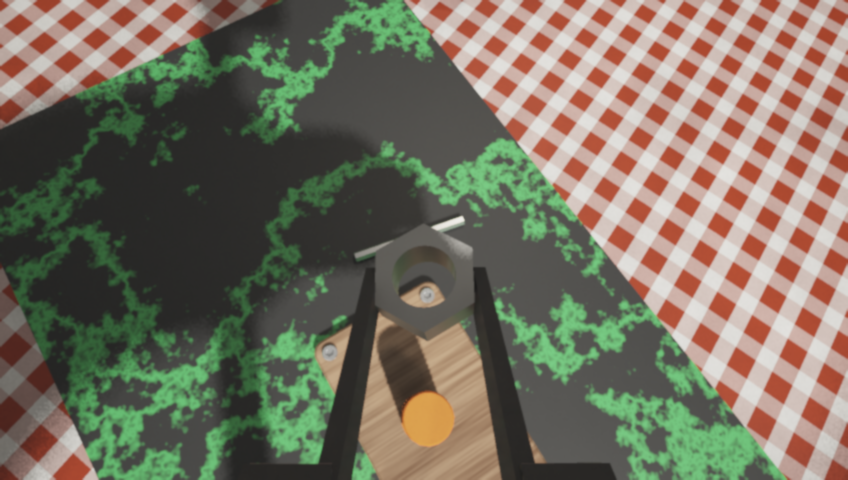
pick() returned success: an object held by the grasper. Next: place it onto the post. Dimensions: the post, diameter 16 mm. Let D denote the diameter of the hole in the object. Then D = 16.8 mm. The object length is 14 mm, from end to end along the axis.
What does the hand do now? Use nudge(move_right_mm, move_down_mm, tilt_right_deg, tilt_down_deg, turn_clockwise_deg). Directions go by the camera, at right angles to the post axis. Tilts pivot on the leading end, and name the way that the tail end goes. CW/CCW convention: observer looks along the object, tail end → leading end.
nudge(1.4, 35.1, 8, 3, 0)
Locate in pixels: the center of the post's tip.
(428, 418)
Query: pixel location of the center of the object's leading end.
(427, 289)
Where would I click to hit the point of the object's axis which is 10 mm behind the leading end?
(424, 279)
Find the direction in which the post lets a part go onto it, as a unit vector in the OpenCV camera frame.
[-0.06, 0.31, 0.95]
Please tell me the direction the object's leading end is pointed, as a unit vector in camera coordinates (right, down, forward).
[0.07, 0.36, 0.93]
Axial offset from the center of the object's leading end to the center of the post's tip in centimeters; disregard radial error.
Can't tell exactly when looking along the axis: probably 0.70 to 2.40 cm. A side view would help.
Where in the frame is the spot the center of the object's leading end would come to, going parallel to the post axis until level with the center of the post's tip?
(423, 301)
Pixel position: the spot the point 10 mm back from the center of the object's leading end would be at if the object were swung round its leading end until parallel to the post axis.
(429, 281)
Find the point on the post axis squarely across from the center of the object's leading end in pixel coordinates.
(433, 420)
